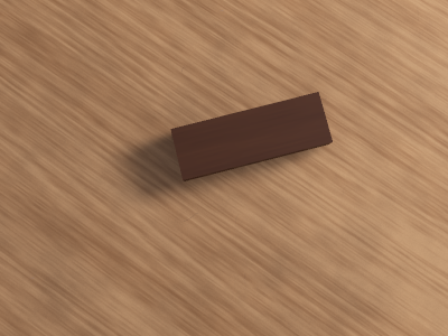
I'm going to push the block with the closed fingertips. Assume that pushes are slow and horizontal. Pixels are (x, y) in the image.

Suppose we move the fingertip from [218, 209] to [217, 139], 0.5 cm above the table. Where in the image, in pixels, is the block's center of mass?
[251, 136]

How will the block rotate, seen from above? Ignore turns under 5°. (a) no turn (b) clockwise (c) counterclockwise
b
